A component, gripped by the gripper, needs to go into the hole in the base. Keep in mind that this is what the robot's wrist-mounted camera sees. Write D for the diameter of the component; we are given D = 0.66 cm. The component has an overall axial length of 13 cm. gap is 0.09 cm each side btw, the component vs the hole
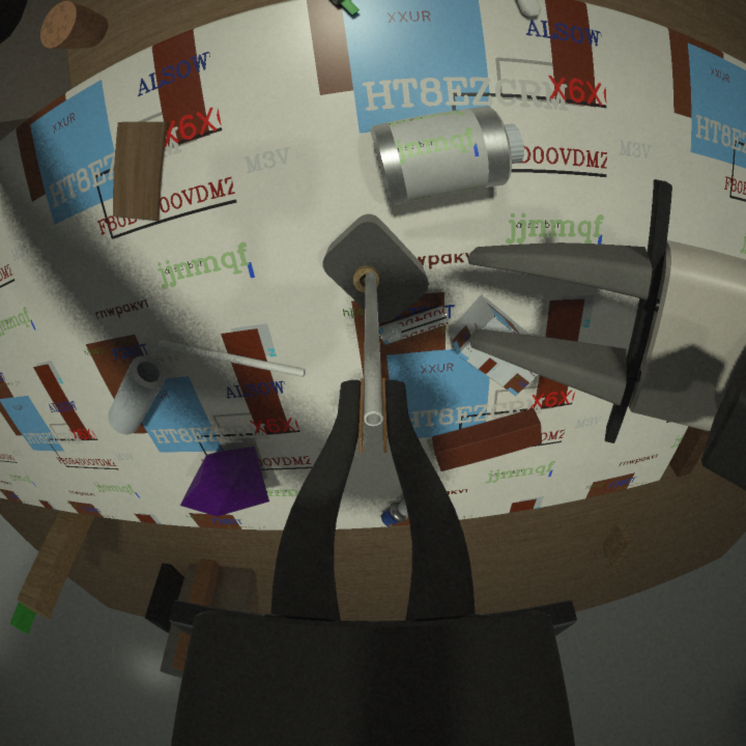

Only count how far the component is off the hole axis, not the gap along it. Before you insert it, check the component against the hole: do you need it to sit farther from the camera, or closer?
Farther

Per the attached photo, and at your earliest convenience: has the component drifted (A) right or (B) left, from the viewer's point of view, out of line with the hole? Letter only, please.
A

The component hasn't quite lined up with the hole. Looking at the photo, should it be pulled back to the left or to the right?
It should be pulled back to the left.

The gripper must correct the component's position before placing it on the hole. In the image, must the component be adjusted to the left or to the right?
To the left
